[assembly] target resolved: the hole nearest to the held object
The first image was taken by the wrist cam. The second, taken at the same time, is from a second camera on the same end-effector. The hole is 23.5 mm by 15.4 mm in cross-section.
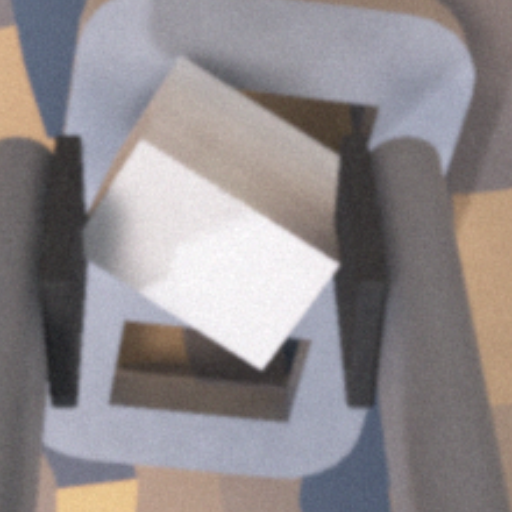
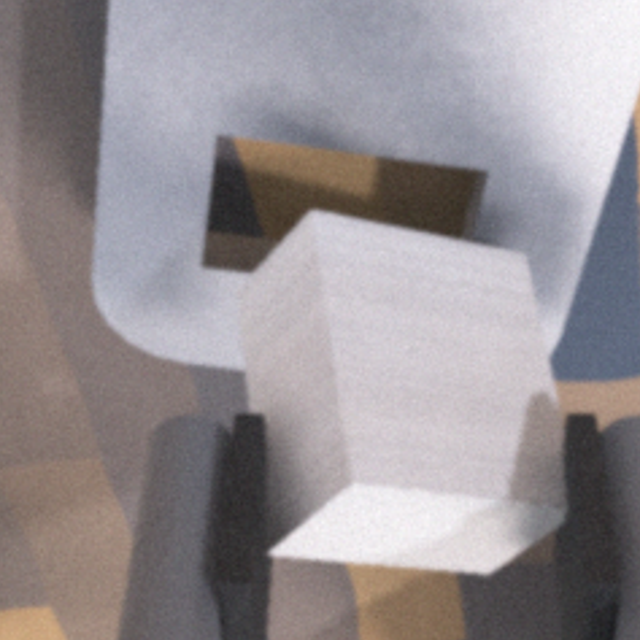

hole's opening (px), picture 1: [262, 147]
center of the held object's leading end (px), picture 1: [232, 156]
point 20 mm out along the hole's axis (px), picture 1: [273, 273]
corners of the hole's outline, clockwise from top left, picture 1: [169, 80], [380, 106], [349, 210], [149, 187]
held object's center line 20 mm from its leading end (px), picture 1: [208, 236]
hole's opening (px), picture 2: [341, 220]
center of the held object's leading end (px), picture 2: [381, 272]
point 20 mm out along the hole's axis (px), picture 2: [333, 383]
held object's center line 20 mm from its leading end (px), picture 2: [417, 482]
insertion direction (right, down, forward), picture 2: [0.01, -0.65, 0.76]
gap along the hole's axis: 4.3 mm
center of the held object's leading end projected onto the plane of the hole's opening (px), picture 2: [381, 240]
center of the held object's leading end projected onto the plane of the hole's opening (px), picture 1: [231, 132]
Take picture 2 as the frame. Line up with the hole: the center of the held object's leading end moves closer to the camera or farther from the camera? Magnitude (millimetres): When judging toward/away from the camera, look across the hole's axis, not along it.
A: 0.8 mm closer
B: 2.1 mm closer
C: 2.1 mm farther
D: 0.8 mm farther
B
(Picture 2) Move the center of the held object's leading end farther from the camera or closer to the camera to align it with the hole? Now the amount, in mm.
closer, 2.1 mm
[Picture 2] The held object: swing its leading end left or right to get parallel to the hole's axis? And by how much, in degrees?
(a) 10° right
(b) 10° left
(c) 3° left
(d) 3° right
a
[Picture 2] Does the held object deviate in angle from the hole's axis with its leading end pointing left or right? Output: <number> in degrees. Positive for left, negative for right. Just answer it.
+10
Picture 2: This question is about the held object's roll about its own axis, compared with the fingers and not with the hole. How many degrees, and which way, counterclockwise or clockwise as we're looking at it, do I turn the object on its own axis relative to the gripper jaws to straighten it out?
31 degrees counterclockwise
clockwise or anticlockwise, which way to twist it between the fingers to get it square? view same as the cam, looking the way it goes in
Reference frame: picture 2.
anticlockwise
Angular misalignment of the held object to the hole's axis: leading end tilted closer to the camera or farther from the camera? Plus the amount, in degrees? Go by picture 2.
closer, 17°
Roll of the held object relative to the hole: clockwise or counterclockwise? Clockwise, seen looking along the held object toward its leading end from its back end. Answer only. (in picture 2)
clockwise
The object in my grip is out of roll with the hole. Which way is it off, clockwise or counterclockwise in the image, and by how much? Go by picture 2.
Clockwise, by 21°.
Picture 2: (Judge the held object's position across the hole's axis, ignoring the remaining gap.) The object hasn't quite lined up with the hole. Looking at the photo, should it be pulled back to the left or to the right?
It should be pulled back to the left.
